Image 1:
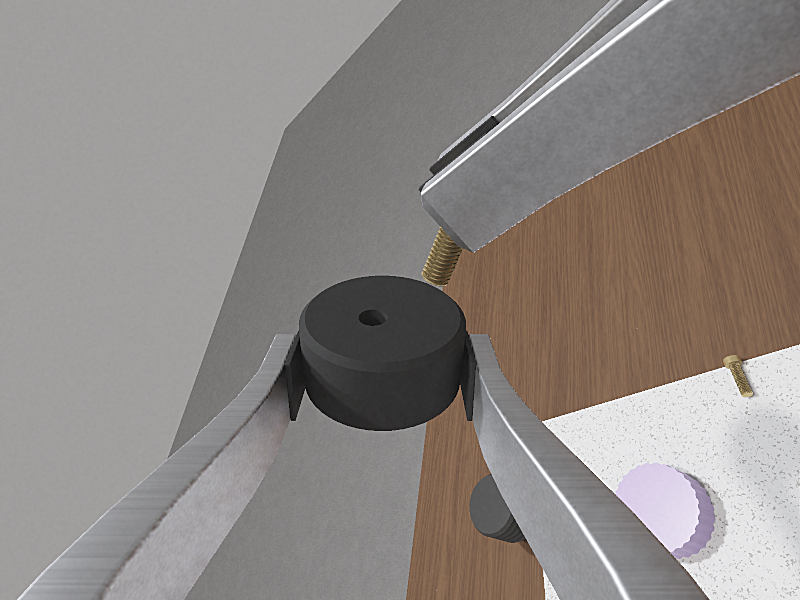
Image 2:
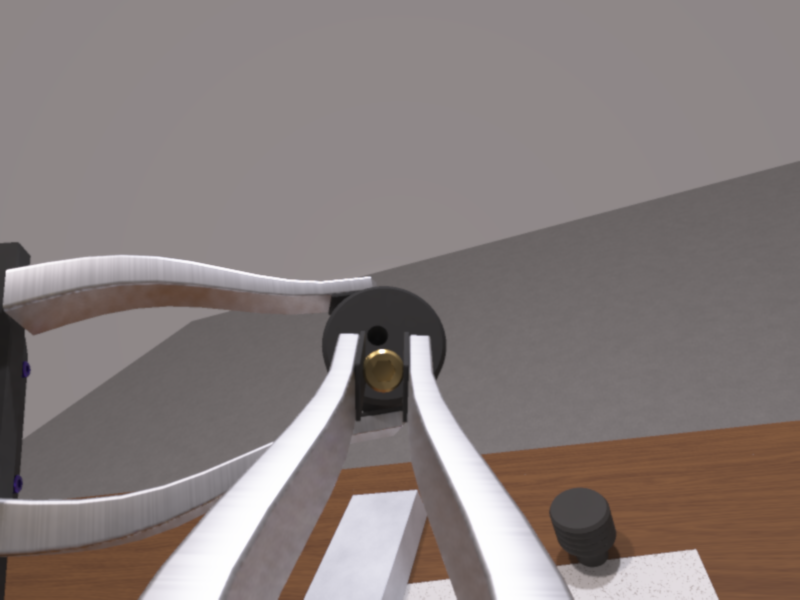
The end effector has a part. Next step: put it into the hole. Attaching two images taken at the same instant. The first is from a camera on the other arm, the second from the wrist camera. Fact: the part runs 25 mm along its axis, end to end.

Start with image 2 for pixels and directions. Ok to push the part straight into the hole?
No. Swing the part's tail end 3° to the left and 16° further from the camera, pivoting on its tip. Shift the part 13.1 mm further from the camera. Then guide it straight in.
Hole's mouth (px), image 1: (372, 317)
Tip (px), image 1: (434, 278)
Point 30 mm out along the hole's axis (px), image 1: (371, 185)
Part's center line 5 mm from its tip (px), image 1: (443, 258)
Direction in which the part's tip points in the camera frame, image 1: [-0.31, 0.80, 0.51]
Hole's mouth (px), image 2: (377, 335)
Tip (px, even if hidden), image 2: (377, 368)
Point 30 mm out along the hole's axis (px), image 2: (378, 296)
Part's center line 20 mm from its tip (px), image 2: (382, 370)
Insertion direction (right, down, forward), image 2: [-0.05, 0.38, 0.92]
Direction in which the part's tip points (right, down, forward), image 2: [-0.10, 0.11, 0.99]
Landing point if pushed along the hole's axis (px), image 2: (377, 378)
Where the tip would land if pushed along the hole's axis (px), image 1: (431, 325)
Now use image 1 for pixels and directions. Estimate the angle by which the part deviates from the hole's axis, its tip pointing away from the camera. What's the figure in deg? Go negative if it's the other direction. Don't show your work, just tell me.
0
